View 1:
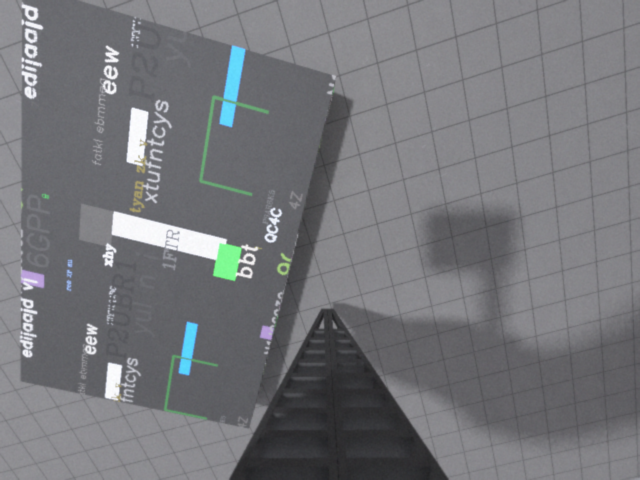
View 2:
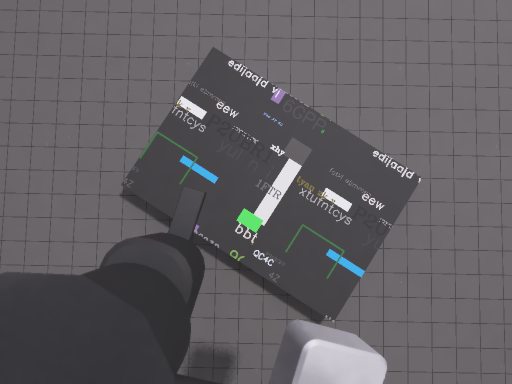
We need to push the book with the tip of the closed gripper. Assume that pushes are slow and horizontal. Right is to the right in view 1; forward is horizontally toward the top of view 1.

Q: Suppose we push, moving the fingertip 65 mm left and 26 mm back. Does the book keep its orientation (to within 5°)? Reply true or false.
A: false
